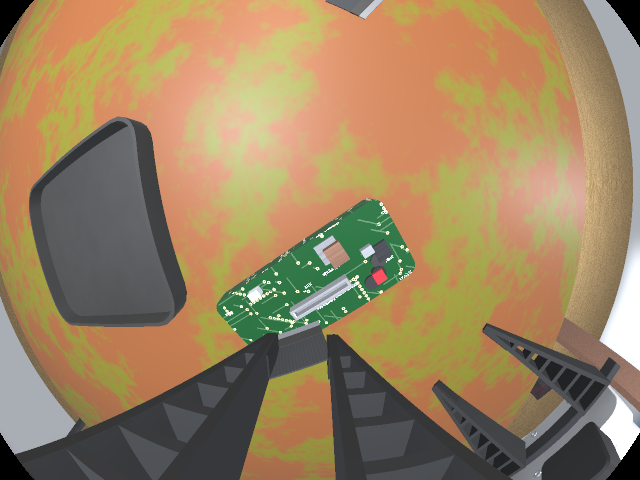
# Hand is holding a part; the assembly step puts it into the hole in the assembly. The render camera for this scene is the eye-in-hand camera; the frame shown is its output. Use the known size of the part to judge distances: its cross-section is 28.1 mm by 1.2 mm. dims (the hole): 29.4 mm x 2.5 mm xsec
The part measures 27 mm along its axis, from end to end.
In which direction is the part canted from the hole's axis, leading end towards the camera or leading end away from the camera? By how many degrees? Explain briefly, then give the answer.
Leading end at (289, 332)
20 mm back along its center line: (293, 359)
If it were straight, that would be at (286, 362)
The difference has a component of 2.2 px towards the camera
At about 1.87 px/mm, that's 2.2 / 1.87 = 1.2 mm
Its back end leans asin(1.2 / 20) = 3° that way, so its leading end points away from the camera
Answer: Away, 3 degrees
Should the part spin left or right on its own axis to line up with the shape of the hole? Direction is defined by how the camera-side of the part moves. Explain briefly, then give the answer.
Across its leading end, its midline runs from (260, 341) to (318, 321)
Matched to the hole, that would run from (265, 347) to (314, 315)
So it's rolled about 16° right
Answer: Left
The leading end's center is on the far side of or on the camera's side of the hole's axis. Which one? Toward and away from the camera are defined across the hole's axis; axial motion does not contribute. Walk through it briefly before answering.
Leading end at (289, 332), hole at (320, 300)
Gap along the axis ≈ 12.0 mm
Pushed straight in, it lands at (290, 317)
Its miss has a component of 17.8 px away from the camera
Scale that way ≈ 1.76 px/mm
Offset = 17.8 / 1.76 = 10.1 mm
Answer: Far side
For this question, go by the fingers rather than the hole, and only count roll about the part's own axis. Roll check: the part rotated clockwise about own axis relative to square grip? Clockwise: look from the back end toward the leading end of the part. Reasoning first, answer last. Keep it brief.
Across its leading end, its midline runs from (260, 341) to (318, 321)
Square in the fingers, that would run from (258, 333) to (320, 329)
So it's rolled about 19° counterclockwise
Answer: No
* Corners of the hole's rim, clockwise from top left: (294, 313), (345, 282), (348, 286), (297, 317)
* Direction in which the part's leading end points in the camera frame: [-0.19, -0.17, 0.97]
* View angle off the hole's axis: 28 degrees
